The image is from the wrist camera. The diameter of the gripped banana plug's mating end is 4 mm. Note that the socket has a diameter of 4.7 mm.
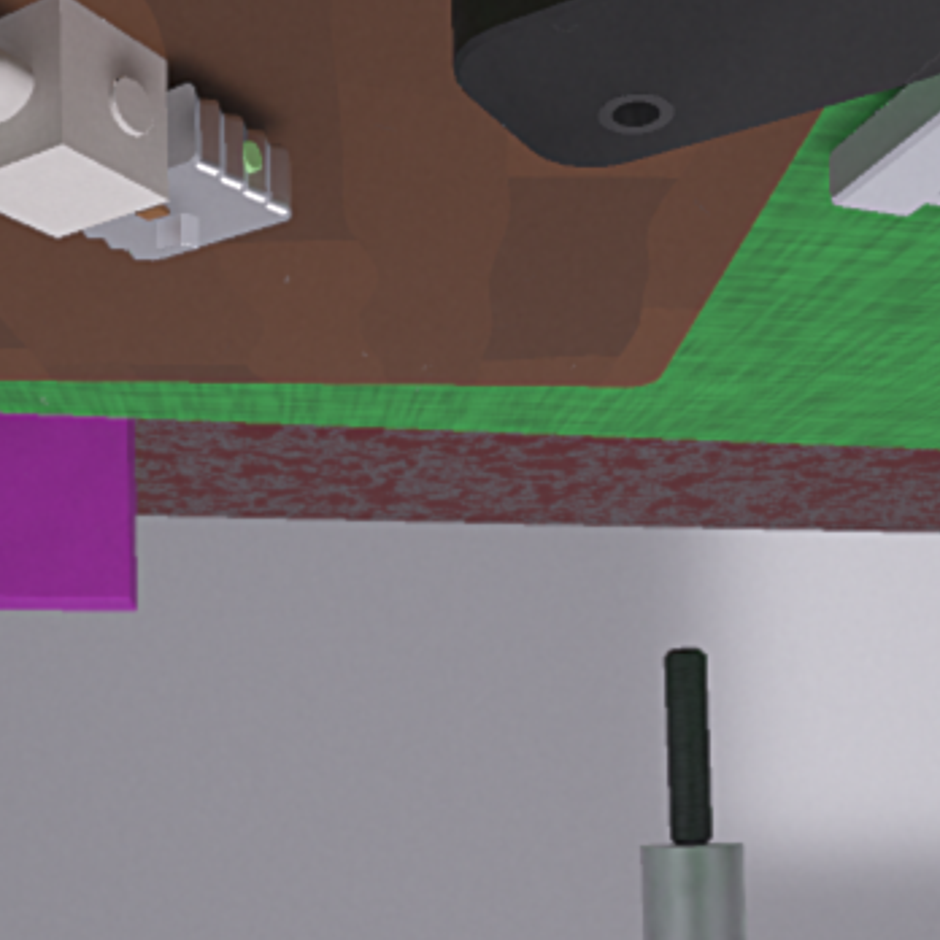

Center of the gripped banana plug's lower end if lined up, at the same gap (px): [649, 655]
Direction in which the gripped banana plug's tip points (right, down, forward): [-0.03, -1.00, 0.02]
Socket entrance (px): [636, 113]
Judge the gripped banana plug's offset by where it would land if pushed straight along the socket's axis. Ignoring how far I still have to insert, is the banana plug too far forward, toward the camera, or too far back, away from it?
It's too far forward.
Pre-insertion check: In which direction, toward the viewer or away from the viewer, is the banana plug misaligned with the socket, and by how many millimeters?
Toward the viewer, 4.6 mm
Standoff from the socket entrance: 52.3 mm
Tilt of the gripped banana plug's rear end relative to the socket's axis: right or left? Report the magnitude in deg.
Right, 0.5°
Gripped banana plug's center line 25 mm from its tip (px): [694, 921]
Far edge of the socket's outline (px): [636, 126]
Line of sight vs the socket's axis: 62.2°
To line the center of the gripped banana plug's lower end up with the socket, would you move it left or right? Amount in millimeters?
Left, 3.3 mm
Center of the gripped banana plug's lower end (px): [684, 648]
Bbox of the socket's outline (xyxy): [611, 100, 660, 126]
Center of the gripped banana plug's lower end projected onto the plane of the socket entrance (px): [670, 85]
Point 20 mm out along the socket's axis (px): [641, 320]
